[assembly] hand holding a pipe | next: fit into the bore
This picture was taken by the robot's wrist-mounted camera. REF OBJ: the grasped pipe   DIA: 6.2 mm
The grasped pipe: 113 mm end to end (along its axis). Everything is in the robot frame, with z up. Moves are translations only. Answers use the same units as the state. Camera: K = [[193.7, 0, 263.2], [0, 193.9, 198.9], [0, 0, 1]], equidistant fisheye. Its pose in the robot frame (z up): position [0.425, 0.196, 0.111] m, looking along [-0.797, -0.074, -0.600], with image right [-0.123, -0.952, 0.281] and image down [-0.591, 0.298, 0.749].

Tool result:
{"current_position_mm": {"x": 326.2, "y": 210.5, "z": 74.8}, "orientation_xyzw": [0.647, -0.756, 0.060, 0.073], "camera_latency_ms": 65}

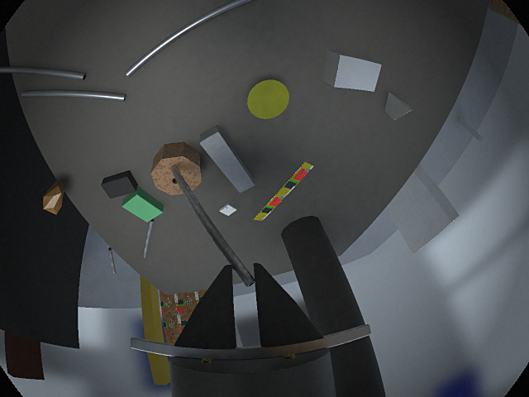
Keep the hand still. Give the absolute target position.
{"x": 326.2, "y": 210.5, "z": 74.8}
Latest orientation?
[0.647, -0.756, 0.060, 0.073]
